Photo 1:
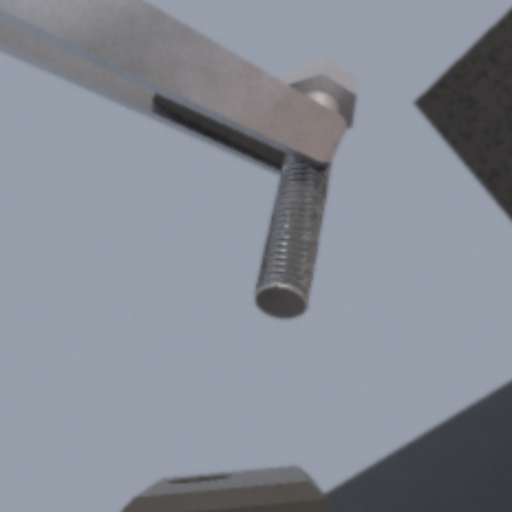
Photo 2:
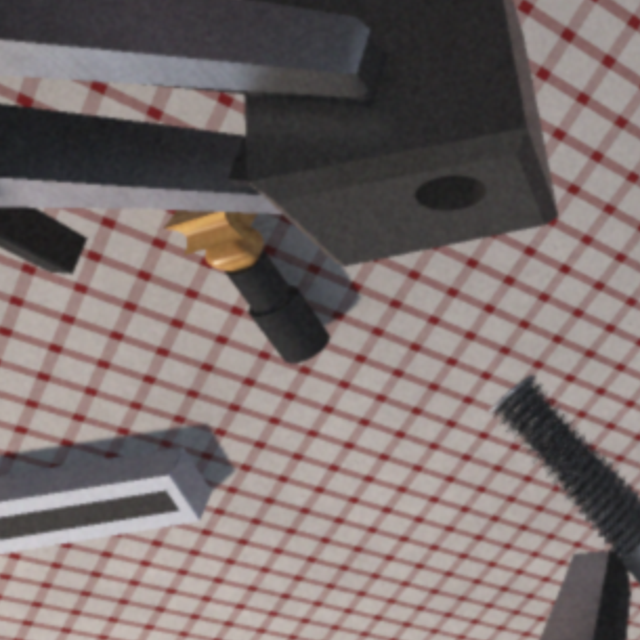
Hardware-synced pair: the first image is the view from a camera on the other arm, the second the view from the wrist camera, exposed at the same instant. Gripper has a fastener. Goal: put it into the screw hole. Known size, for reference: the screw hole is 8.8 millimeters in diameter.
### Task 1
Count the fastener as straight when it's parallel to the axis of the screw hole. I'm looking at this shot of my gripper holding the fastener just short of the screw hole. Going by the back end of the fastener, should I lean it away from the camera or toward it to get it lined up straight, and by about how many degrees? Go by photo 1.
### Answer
Toward the camera, 30°
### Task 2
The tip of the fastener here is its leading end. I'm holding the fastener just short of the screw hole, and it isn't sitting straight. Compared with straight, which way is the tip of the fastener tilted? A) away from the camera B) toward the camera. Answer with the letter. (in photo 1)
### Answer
B
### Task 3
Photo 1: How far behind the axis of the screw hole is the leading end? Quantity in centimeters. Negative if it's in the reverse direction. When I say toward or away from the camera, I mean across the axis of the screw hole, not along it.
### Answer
0.1
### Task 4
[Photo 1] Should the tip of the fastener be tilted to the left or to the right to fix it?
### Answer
The tip should be tilted to the right.
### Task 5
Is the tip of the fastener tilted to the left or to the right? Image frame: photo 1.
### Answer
The tip is tilted to the left.
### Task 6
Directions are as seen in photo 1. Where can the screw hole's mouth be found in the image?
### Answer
(199, 479)
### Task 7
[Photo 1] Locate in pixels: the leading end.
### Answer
(280, 303)
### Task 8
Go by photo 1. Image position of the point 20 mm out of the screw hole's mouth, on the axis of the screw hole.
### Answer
(188, 334)
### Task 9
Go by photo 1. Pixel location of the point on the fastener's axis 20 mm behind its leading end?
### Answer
(300, 203)
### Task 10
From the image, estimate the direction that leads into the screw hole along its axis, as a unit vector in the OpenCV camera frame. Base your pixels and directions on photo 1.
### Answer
[0.09, 0.99, -0.14]
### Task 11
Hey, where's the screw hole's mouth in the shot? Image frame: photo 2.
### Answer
(451, 193)
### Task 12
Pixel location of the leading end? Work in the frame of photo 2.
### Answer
(510, 392)
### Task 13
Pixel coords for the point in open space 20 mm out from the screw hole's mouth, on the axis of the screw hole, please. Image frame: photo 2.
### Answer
(472, 341)
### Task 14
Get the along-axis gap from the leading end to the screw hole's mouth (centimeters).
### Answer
2.3
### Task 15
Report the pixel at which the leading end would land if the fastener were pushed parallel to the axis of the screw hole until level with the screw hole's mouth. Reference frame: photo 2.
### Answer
(485, 235)
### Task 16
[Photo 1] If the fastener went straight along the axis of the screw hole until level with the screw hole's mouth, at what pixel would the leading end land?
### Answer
(295, 469)
